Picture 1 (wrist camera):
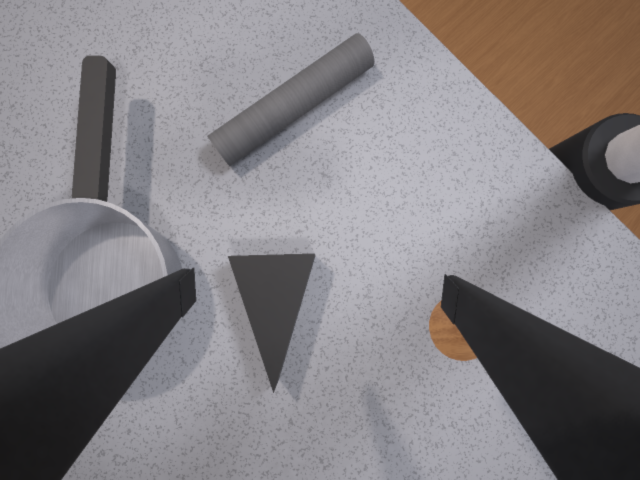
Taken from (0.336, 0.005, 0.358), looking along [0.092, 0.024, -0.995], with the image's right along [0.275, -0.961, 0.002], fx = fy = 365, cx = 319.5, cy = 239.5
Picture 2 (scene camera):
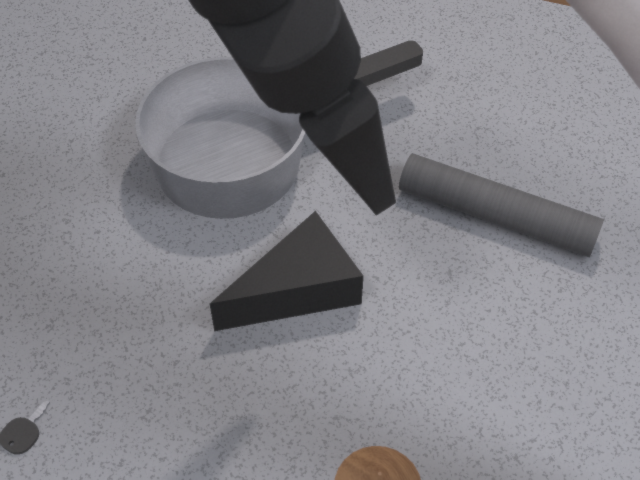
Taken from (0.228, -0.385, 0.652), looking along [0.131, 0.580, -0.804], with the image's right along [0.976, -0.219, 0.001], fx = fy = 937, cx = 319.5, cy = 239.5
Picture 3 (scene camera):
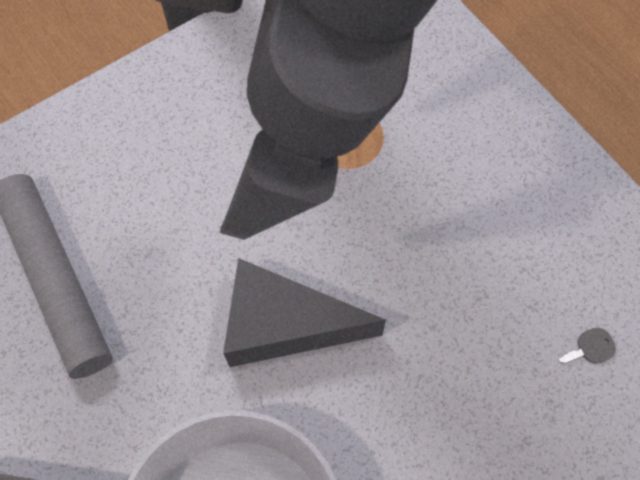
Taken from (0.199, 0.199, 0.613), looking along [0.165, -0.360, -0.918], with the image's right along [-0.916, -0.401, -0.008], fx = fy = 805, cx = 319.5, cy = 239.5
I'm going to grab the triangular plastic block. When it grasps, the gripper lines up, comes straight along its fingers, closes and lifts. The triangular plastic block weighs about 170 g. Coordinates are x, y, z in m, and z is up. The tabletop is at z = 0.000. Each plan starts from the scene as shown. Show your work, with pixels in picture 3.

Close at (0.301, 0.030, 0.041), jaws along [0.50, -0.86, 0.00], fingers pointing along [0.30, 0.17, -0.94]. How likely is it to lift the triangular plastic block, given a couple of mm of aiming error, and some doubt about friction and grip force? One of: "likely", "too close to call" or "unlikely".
Open fingertips: (285, 240) and (299, 368)
Their height above the table: 0.041 m
Way in: clear.
The fingers overlap it by 0.004 m from their tips.
They meet a corner or a slope.
That's too steep for friction to hold.
Answer: unlikely

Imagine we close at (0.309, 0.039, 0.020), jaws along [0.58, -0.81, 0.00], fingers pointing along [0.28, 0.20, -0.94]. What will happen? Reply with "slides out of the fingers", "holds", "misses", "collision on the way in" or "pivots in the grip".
Open fingertips: (266, 257) and (291, 380)
Their height above the table: 0.020 m
Way in: clear.
The fingers overlap it by 0.026 m from their tips.
Width at the pads: 0.059 m
Once gripped, the pads press on it about 20° from head-on.
Weight: about 170 g
Center of mass: (283, 317)
The pads can hold that.
Answer: holds
